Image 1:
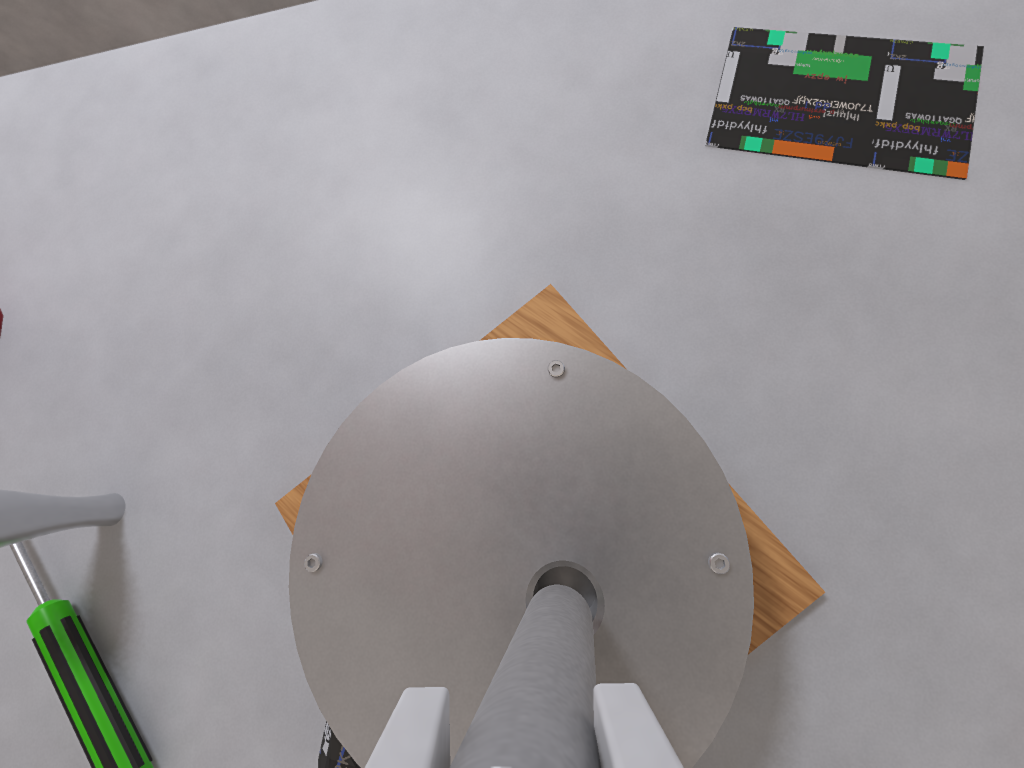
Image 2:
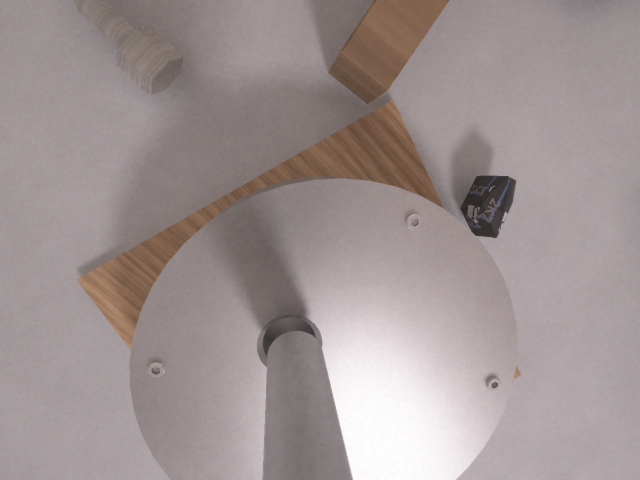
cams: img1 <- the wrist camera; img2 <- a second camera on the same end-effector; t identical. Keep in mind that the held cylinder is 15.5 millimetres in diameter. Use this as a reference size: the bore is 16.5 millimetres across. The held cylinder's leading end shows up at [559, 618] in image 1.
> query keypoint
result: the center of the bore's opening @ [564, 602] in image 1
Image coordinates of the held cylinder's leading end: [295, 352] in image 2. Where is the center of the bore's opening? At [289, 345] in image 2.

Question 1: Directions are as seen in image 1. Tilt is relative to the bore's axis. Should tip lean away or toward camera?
toward

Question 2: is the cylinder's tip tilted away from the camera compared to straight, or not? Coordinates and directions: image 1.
yes
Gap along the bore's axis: 0.72 cm

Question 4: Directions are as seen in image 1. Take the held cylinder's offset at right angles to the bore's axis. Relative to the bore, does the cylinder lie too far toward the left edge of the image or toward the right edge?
It lies too far toward the left edge.

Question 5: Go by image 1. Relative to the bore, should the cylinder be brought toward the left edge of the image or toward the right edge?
It should be brought toward the right edge.

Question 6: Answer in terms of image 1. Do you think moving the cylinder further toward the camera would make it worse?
No
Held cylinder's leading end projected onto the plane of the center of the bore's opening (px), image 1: [561, 608]
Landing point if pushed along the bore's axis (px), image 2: [293, 340]
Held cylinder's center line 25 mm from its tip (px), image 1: [551, 657]
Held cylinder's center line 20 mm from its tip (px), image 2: [299, 398]
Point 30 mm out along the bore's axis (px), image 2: [296, 409]
